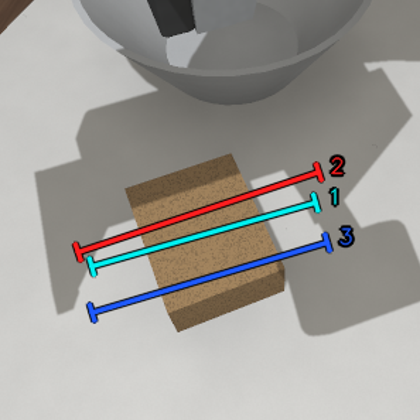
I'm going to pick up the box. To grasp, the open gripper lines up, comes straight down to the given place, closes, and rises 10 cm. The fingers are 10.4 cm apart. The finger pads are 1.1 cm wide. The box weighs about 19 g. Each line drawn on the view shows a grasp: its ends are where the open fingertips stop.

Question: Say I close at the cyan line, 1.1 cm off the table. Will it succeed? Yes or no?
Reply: Yes
